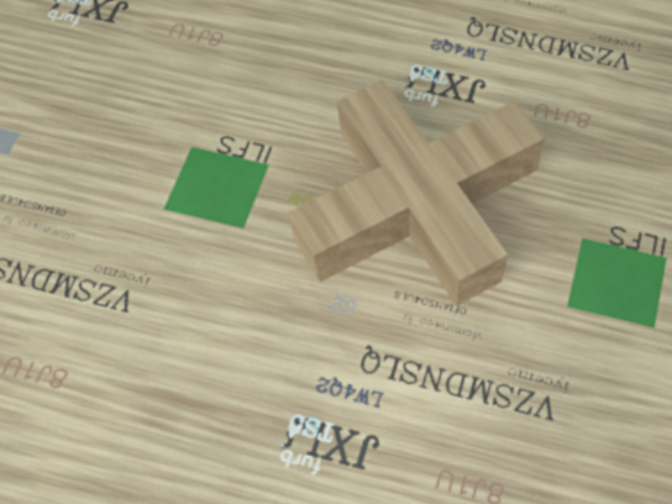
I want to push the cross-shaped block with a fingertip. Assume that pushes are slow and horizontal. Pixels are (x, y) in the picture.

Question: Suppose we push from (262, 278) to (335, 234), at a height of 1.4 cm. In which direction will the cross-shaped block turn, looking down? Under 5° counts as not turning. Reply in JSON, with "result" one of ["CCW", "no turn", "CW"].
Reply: {"result": "no turn"}
